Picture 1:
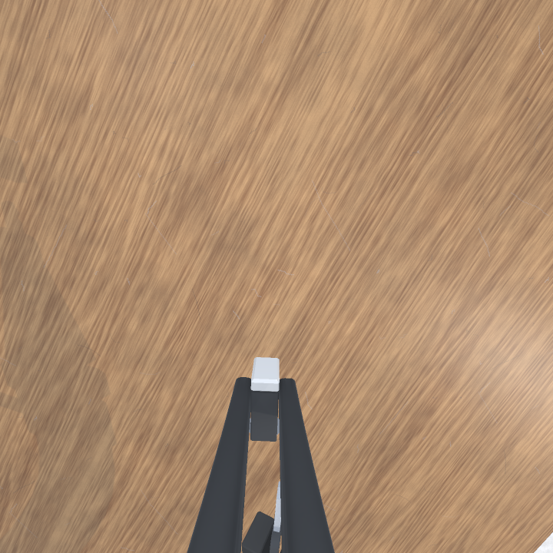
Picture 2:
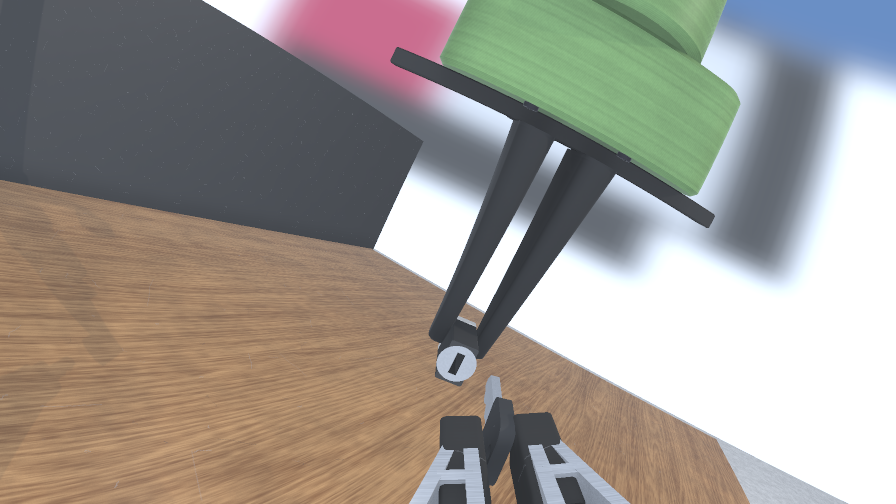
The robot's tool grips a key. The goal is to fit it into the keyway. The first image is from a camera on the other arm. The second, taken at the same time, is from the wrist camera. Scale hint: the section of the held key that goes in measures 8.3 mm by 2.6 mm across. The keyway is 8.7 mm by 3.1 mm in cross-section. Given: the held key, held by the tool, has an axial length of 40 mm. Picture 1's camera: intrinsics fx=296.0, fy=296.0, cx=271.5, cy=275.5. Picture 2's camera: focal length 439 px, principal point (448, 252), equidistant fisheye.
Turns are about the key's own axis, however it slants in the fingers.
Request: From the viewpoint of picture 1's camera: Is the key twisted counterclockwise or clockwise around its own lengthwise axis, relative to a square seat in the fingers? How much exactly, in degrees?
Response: Counterclockwise, 16°
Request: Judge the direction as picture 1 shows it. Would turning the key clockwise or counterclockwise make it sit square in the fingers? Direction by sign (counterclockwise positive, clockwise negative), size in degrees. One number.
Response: -16
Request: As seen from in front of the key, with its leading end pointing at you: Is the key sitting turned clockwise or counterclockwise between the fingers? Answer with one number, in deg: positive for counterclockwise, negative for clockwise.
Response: 16
